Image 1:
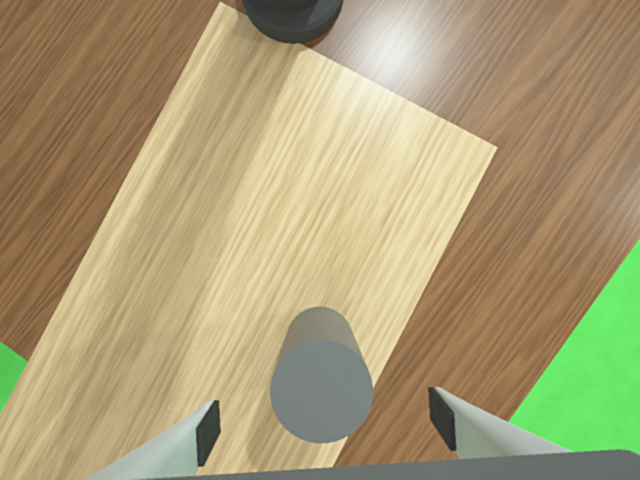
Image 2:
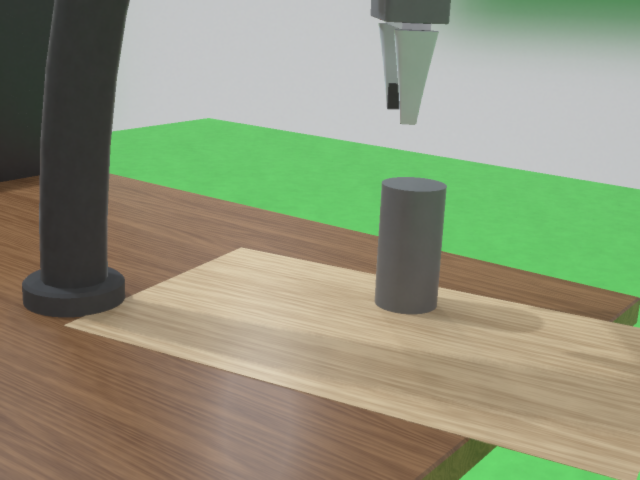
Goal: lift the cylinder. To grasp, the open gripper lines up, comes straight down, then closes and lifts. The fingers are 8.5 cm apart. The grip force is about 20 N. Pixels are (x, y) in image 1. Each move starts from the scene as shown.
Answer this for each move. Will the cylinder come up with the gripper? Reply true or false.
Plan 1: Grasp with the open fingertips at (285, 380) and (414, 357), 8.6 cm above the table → false
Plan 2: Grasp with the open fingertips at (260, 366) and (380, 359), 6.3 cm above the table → true
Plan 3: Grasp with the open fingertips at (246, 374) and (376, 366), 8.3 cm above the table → true
